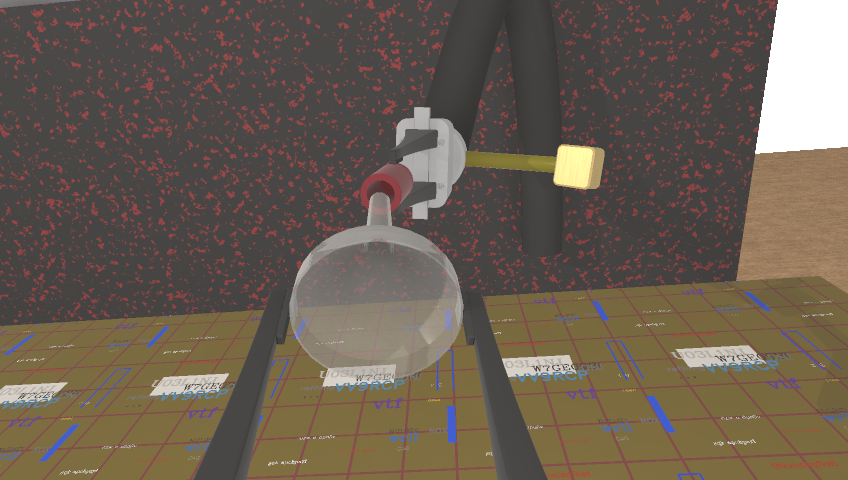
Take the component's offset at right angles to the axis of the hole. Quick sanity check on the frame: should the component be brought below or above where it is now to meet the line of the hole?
Above
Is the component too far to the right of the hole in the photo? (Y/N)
Y
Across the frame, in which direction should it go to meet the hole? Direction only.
left
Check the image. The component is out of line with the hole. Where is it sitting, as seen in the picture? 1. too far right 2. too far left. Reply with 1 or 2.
1
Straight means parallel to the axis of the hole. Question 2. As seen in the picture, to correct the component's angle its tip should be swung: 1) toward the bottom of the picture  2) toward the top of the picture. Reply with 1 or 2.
1
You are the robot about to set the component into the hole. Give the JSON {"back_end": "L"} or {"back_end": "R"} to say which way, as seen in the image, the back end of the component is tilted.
{"back_end": "R"}
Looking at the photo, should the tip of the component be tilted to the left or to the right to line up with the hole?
To the right.
